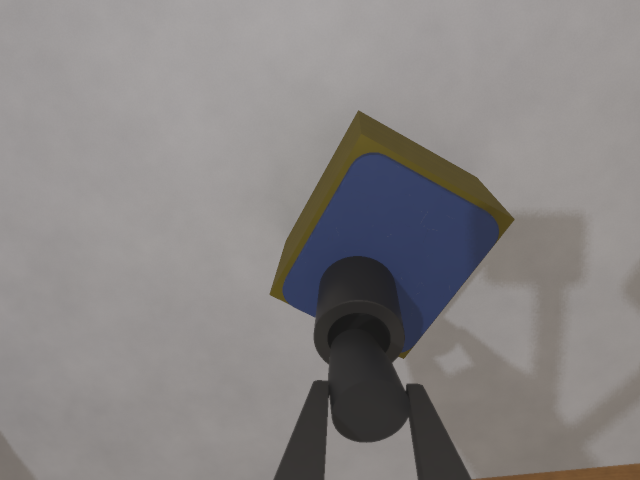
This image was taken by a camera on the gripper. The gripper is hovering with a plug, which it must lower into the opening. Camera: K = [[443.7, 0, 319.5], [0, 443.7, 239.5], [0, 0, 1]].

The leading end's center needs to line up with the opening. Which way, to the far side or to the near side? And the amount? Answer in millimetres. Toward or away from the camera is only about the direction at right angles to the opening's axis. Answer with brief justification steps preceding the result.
Leading end at (353, 348), opening at (358, 339)
Gap along the axis ≈ 1.8 mm
Pushed straight in, it lands at (353, 346)
Its miss has a component of 6.7 px to the far side
Scale that way ≈ 1.89 px/mm
Offset = 6.7 / 1.89 = 3.5 mm
Final answer: Near side, 3.5 mm

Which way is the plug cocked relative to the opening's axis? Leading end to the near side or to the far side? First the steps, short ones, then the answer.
If it were straight, the plug would be seen about 39° from end-on
It's seen about 37° from end-on
Its rear end leans 39 - 37 = 2° to the near side, so its leading end points to the far side
Final answer: Far side

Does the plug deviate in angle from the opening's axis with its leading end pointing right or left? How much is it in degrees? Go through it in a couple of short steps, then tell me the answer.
Leading end at (353, 348)
30 mm back along its center line: (367, 397)
If it were straight, that would be at (354, 401)
The difference has a component of 12.9 px right
At about 2.74 px/mm, that's 12.9 / 2.74 = 4.7 mm
Its rear end leans asin(4.7 / 30) = 9° that way, so its leading end points left
Final answer: Left, 9°

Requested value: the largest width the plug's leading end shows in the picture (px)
46 px

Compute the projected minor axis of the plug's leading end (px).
38 px

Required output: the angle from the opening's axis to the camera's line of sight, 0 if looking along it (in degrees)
37°

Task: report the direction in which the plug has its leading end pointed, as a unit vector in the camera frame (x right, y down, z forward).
[-0.10, -0.37, 0.92]

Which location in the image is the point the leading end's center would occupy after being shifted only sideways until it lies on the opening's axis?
(358, 341)

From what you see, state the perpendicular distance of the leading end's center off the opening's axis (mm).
4.3 mm
